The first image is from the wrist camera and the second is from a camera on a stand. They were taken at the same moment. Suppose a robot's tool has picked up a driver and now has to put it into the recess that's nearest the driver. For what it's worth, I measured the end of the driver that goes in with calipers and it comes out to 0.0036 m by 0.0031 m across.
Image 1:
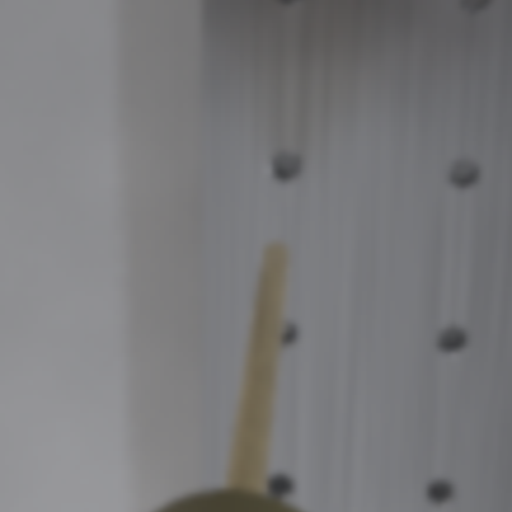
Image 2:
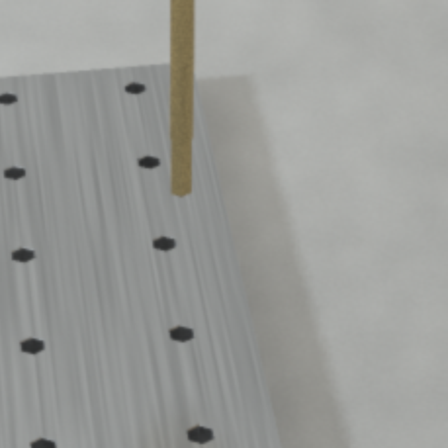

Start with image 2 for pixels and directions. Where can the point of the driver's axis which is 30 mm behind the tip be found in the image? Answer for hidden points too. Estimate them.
(182, 19)
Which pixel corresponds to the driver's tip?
(180, 191)
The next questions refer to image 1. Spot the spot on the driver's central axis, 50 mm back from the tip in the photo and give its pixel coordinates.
(254, 414)
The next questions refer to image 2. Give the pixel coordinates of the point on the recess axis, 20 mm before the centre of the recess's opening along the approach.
(182, 231)
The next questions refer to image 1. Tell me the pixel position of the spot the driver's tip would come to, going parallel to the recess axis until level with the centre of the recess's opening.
(284, 196)
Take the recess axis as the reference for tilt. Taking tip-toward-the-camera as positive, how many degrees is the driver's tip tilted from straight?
-2 degrees
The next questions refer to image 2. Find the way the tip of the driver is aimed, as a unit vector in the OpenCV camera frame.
[0.07, 0.67, 0.74]
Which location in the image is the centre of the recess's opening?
(181, 333)
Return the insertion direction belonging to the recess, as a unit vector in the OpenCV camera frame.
[0.07, 0.70, 0.71]
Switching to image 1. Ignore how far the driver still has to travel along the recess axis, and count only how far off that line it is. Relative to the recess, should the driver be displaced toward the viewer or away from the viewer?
Toward the viewer
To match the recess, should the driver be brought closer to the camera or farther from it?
Closer
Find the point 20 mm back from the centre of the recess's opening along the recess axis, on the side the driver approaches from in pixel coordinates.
(280, 210)
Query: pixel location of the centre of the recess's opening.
(286, 166)
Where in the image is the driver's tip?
(276, 254)
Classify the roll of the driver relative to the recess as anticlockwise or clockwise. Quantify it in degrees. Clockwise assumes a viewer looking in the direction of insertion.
Hard to tell from this view: somewhere between 27 degrees clockwise and 6 degrees anticlockwise. A closer look or another angle would help.
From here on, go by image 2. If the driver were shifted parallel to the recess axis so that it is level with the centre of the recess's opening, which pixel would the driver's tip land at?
(179, 317)
